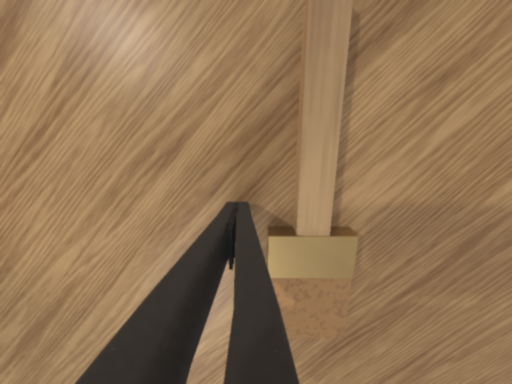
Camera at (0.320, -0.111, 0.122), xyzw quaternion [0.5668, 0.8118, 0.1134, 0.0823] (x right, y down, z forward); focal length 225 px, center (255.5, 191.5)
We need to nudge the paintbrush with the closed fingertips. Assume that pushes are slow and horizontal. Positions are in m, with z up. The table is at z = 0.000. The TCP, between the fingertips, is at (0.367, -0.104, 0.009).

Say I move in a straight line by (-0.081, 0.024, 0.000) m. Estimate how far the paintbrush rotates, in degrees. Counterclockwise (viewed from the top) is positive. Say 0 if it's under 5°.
-13

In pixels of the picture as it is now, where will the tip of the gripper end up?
(344, 78)

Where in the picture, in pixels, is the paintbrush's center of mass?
(310, 229)

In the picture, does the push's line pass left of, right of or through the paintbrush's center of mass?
Left of it

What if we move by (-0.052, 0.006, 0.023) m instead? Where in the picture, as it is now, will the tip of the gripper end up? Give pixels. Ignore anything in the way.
(292, 127)

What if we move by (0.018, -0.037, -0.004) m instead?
(165, 220)
